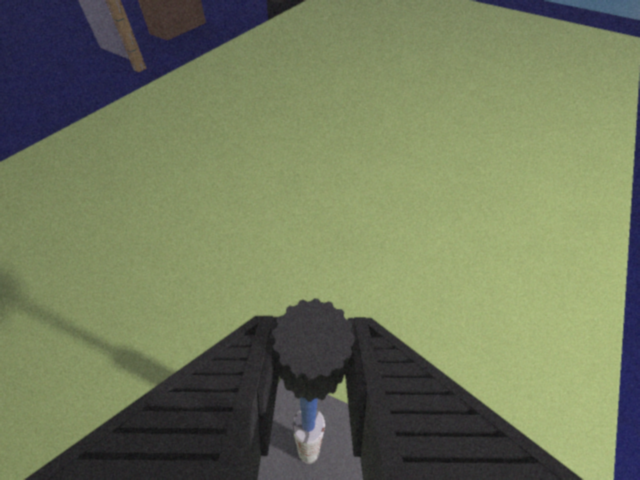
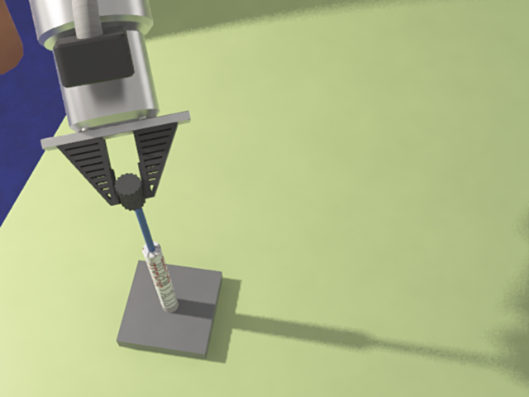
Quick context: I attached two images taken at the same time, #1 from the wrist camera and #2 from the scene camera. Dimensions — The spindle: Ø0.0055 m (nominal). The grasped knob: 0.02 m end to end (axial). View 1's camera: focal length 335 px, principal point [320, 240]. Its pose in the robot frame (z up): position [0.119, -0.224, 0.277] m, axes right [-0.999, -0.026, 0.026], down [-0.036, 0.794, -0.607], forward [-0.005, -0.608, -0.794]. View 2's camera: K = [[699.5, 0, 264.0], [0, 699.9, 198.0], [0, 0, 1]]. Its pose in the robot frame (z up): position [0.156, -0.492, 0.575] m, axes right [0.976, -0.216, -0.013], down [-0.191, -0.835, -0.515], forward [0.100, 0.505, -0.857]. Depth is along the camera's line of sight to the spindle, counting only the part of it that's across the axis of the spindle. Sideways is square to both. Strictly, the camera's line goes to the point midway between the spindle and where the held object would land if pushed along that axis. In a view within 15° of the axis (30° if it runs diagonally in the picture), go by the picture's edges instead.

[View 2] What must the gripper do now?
Move the grasped knob 1.1 mm to the right and 1.7 mm further from the camera. Then push it straight on.
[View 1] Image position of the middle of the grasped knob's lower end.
[312, 365]
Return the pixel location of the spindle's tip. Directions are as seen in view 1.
[308, 386]
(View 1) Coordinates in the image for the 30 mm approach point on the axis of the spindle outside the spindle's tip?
[308, 347]
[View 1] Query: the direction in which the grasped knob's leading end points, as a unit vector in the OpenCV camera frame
[-0.03, 0.61, 0.79]
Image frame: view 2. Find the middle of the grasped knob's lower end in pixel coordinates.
[133, 200]
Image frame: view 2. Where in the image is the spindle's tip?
[137, 206]
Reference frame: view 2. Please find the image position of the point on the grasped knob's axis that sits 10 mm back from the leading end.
[130, 192]
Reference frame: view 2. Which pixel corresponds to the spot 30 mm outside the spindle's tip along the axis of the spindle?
[129, 182]
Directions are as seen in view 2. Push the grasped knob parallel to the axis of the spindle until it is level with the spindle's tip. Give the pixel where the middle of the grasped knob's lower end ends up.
[136, 209]
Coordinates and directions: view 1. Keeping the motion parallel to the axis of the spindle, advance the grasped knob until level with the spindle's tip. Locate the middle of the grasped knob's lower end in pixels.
[311, 379]
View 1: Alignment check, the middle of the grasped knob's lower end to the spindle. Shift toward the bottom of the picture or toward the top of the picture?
down
